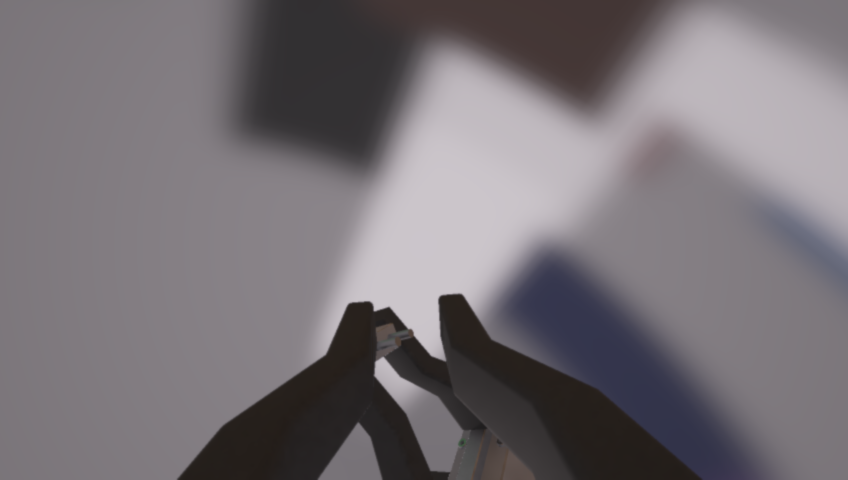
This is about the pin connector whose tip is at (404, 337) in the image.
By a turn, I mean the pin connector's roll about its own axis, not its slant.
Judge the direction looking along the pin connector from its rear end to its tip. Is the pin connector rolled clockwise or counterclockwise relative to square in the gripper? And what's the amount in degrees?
24° counterclockwise
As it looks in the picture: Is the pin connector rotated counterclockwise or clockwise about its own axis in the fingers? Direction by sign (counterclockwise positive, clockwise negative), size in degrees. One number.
-24
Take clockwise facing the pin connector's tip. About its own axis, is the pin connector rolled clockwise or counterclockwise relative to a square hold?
clockwise
